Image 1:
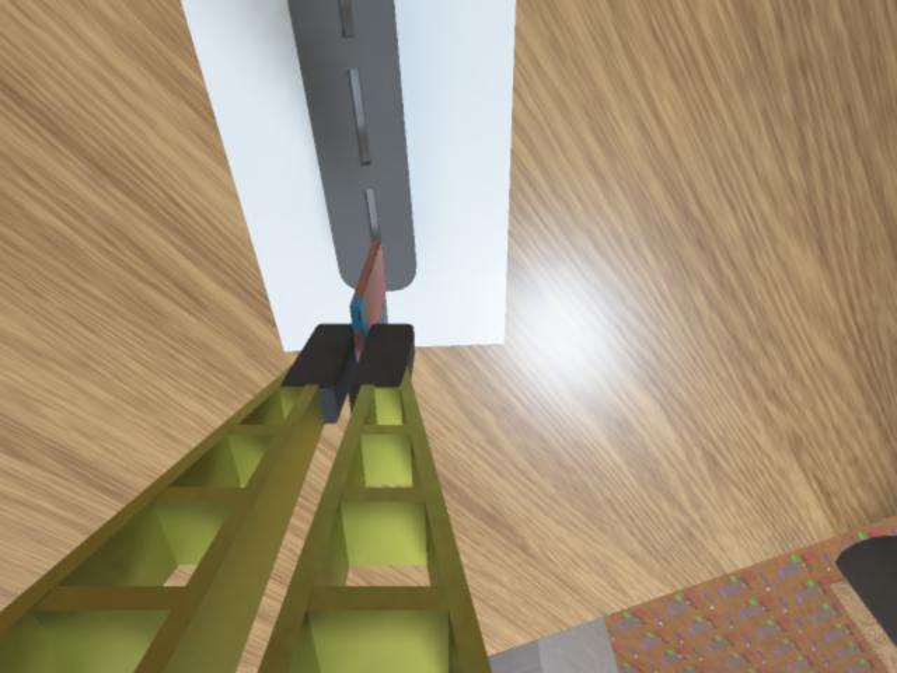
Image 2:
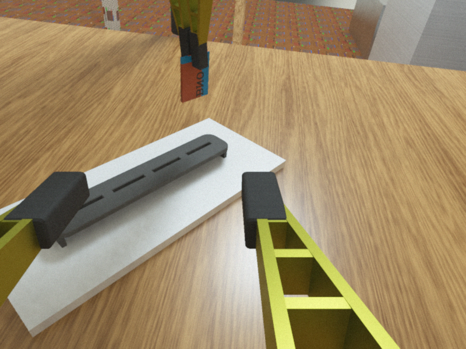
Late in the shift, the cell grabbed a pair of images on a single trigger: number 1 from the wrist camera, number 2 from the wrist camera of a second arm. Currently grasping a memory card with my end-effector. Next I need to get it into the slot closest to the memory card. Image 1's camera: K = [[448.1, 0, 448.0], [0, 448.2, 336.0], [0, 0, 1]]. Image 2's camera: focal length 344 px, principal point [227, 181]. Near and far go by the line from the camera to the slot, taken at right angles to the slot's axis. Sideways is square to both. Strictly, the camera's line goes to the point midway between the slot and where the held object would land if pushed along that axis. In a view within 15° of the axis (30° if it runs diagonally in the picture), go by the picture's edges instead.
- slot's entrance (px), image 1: [374, 228]
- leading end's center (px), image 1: [381, 285]
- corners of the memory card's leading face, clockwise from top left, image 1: [372, 240], [381, 240], [388, 325], [381, 325]
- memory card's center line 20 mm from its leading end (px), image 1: [370, 327]
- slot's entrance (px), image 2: [198, 148]
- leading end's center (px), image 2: [194, 98]
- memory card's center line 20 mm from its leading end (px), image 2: [195, 71]
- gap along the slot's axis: 40 mm
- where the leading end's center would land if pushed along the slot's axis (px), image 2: [193, 143]
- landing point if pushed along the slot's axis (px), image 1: [395, 230]
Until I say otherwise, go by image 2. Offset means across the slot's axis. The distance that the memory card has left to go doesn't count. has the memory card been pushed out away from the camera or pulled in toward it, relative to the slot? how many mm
pushed out away from the camera, 6 mm
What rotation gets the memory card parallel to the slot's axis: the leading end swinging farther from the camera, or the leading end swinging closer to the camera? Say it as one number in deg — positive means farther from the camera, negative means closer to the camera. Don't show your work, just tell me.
0
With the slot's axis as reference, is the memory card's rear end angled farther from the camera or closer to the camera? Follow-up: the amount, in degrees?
0°
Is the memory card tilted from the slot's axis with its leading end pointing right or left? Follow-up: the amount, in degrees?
0°
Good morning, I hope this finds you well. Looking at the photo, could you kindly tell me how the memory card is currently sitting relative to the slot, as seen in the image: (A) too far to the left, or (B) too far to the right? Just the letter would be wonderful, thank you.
A
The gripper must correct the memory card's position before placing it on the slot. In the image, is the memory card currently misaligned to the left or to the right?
To the left
